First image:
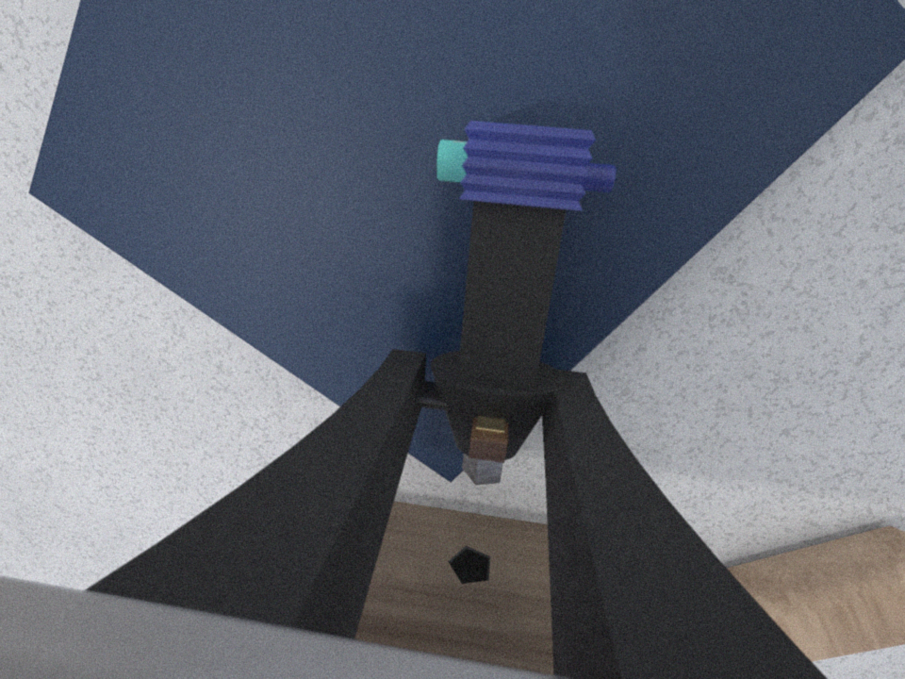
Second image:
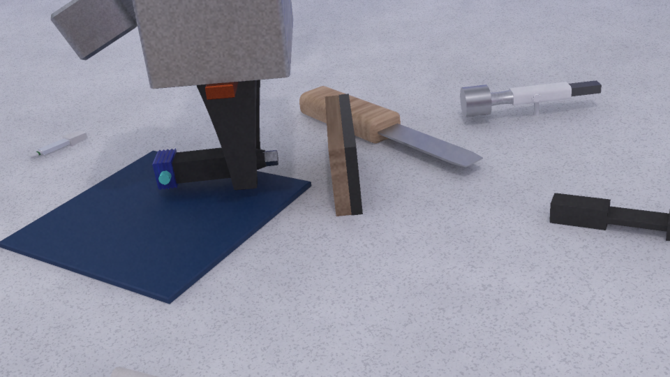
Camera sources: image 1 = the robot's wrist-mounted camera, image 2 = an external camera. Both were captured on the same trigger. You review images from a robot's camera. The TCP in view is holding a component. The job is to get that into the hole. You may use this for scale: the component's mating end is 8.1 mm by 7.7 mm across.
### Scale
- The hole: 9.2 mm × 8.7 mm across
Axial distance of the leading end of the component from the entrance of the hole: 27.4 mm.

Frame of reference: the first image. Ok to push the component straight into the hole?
Yes. It's lined up and straight, so slide it straight in.
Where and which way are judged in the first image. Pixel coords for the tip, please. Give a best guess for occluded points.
(483,472)
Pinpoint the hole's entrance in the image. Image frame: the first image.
(471,565)
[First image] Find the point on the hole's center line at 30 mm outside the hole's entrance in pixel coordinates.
(484,460)
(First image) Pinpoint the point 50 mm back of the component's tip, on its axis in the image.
(516,216)
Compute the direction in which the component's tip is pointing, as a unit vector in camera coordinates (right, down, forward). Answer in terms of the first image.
[-0.07, 0.90, 0.43]
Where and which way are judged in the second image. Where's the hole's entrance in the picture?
(330,151)
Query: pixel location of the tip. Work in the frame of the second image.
(277,157)
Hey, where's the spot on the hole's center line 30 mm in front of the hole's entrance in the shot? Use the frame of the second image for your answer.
(272,158)
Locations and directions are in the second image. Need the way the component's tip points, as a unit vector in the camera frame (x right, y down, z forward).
[0.99, -0.11, -0.02]
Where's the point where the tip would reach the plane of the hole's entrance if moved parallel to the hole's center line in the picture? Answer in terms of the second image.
(330,151)
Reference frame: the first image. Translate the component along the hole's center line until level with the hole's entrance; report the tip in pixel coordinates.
(470,566)
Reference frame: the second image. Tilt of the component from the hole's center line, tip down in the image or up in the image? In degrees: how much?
0.0 degrees
